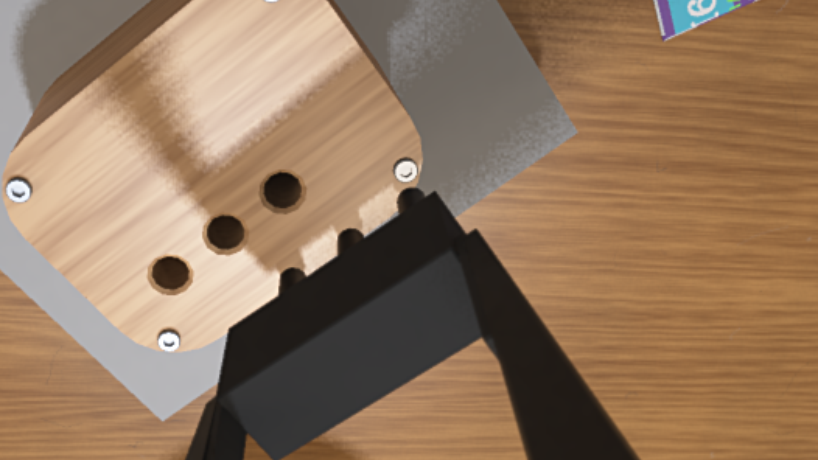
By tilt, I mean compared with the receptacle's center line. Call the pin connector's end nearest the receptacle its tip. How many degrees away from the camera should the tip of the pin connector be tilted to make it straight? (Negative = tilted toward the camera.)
-2°
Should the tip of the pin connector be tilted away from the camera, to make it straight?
No
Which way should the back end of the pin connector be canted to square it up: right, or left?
It should be canted right.
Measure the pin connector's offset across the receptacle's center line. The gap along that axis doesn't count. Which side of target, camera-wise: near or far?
Far.
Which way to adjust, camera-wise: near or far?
Near.
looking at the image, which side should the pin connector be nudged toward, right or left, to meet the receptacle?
left
